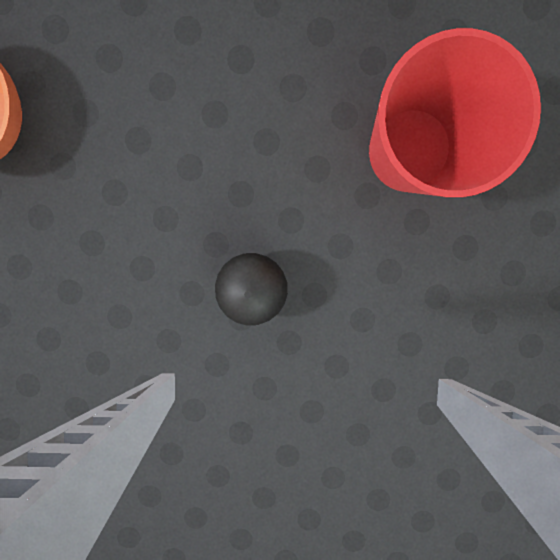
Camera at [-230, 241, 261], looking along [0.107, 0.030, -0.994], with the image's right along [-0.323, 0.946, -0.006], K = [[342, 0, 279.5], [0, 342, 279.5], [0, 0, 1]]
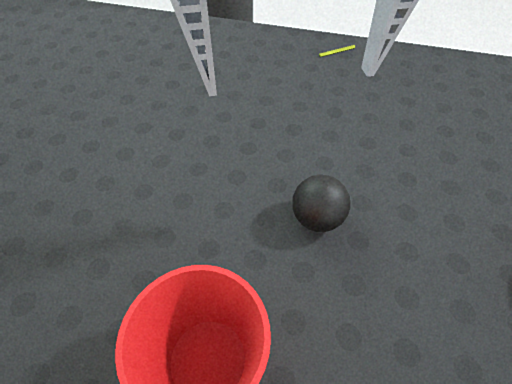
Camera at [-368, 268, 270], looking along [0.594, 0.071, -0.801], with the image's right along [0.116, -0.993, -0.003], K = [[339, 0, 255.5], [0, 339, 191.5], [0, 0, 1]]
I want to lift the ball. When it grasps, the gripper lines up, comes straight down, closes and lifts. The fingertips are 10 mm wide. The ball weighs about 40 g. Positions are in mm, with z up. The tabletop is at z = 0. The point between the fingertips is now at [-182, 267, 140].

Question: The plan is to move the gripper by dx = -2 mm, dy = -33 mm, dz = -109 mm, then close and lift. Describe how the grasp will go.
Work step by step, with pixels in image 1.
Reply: Open fingertips: [179, 301] and [321, 304]
Their height above the table: 30 mm
Way in: clear.
The fingers overlap it by 19 mm from their tips.
Width at the pads: 47 mm
Once gripped, the pads press on it about 15° from head-on.
Weight: about 40 g
Center of mass: [251, 289], 9 mm horizontally from the middle of where it's gripped
The pads can hold that.
Answer: It's held firmly, and lifts cleanly.
